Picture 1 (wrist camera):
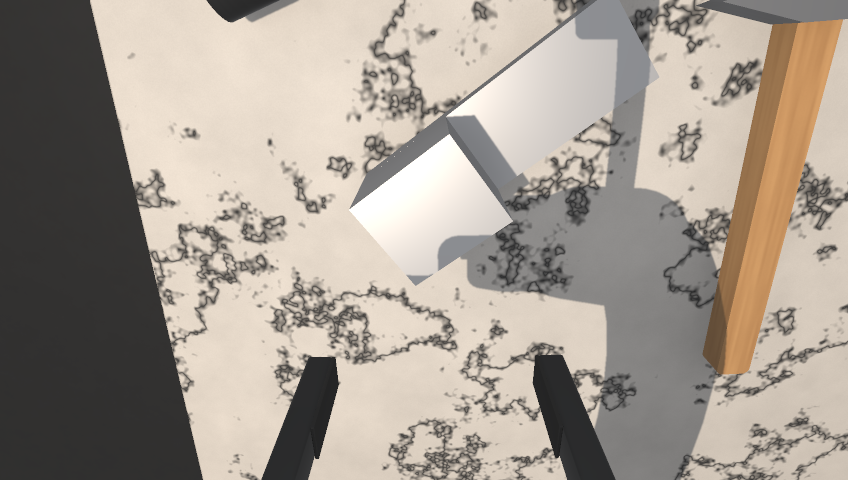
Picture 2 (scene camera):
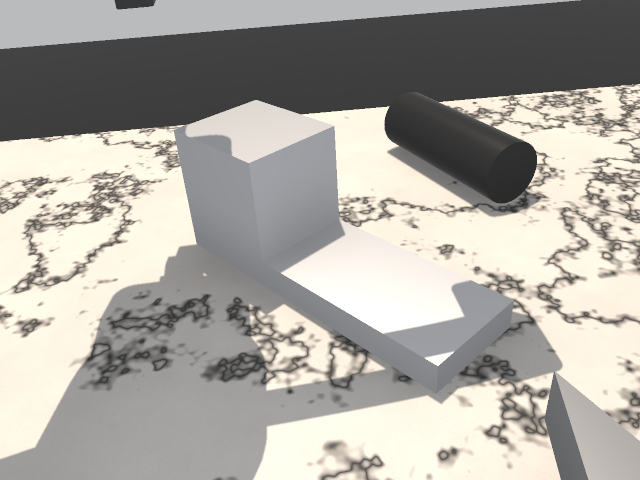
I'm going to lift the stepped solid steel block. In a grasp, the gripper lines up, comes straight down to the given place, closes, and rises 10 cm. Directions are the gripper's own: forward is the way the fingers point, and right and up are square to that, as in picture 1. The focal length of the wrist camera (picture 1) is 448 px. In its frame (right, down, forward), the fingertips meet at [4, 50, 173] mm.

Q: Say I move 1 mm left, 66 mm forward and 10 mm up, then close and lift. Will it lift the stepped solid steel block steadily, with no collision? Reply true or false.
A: false

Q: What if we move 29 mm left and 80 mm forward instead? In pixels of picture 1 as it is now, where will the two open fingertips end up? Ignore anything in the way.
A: [312, 274] and [449, 272]

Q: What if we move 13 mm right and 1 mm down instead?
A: [370, 371] and [566, 369]

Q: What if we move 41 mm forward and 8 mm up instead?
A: [352, 297] and [516, 295]

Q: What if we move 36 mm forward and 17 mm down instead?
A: [355, 349] and [515, 348]

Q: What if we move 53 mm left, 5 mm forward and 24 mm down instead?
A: [220, 409] and [400, 407]

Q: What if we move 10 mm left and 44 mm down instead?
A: [325, 453] and [503, 452]

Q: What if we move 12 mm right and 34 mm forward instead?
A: [376, 321] and [543, 319]
